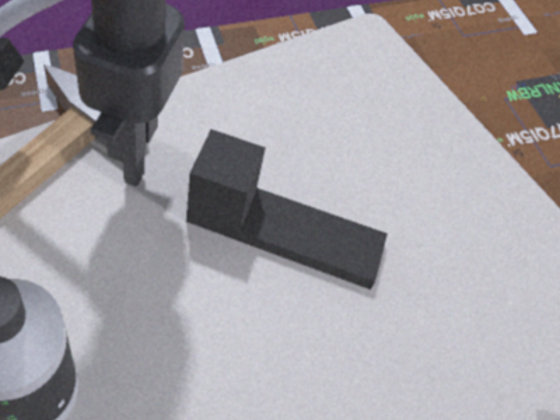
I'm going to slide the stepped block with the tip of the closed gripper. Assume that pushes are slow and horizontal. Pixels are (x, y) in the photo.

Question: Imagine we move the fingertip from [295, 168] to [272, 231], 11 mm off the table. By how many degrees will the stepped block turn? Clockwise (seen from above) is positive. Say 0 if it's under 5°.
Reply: 37

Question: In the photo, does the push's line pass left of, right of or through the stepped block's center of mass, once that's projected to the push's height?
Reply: Right of it

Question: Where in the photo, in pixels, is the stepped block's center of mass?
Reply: [254, 203]
